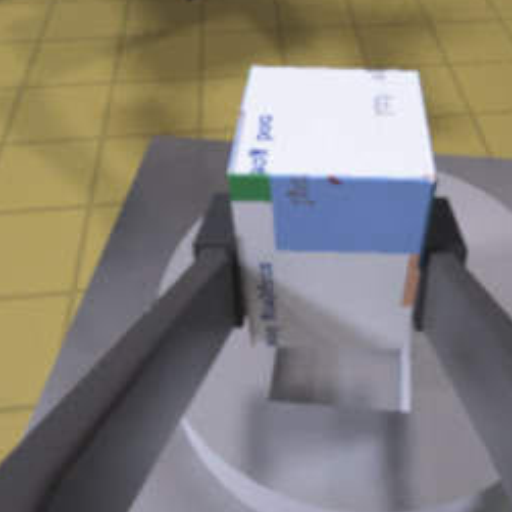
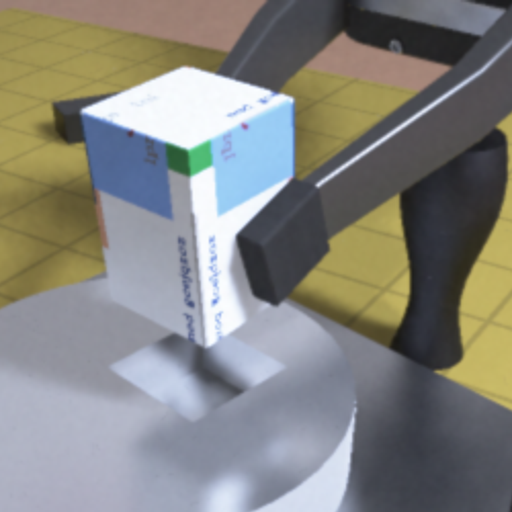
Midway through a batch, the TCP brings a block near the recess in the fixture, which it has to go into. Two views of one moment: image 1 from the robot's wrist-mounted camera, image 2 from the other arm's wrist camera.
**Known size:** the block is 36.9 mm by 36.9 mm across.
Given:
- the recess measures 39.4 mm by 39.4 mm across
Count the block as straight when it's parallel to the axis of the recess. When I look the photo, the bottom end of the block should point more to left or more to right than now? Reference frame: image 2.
left
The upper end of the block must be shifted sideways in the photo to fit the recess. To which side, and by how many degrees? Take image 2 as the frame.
Right, 2°
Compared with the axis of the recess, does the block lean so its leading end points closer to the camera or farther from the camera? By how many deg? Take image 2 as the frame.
farther, 2°
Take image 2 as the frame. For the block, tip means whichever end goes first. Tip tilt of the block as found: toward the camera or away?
As found, the tip is tilted 2° away from the camera.
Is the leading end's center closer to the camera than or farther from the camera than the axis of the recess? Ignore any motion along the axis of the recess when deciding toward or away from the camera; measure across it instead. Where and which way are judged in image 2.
closer
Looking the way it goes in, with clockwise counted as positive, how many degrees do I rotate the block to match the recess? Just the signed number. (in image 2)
+4
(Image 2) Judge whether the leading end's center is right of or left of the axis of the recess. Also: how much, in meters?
right, 0.0029 m
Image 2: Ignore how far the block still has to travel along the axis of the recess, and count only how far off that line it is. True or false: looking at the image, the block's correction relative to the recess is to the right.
False
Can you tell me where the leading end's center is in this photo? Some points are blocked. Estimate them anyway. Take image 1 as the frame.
(329, 289)
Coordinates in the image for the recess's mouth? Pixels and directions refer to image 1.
(343, 344)
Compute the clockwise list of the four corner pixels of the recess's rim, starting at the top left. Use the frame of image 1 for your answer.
(285, 286), (408, 295), (410, 411), (268, 401)
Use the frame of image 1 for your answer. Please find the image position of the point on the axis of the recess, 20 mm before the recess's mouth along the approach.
(345, 306)
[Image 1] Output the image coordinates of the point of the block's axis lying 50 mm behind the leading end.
(333, 130)
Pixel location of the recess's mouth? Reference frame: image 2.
(197, 366)
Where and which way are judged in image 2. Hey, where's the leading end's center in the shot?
(203, 295)
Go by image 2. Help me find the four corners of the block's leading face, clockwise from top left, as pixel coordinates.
(114, 301), (201, 250), (292, 289), (206, 347)
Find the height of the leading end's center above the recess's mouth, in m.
0.0267 m
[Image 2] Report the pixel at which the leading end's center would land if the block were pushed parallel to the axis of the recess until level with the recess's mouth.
(206, 373)
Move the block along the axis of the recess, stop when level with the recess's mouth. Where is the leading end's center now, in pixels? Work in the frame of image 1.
(327, 342)
